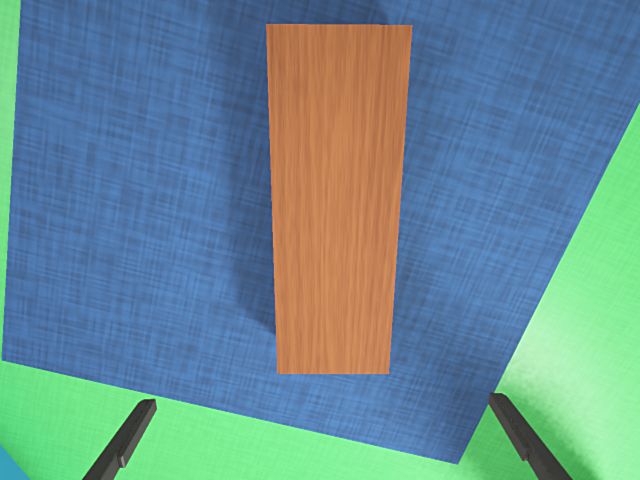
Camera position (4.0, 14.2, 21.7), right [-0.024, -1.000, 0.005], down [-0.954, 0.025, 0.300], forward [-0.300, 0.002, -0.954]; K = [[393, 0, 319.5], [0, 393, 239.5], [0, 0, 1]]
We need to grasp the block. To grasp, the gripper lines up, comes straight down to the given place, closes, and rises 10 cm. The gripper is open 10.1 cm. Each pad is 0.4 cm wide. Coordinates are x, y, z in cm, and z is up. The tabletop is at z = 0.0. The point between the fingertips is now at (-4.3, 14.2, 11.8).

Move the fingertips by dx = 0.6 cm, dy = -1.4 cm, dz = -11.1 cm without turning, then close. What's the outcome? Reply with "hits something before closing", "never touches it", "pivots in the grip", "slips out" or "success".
success

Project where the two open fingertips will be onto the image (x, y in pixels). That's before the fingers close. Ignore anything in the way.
(256, 257) and (434, 254)

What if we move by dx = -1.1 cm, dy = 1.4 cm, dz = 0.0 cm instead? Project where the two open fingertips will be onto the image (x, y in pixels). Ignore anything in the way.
(117, 433) and (440, 427)

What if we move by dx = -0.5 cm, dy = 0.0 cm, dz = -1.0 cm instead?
(170, 396) and (474, 391)

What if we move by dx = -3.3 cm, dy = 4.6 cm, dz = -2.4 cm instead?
(74, 433) and (335, 429)
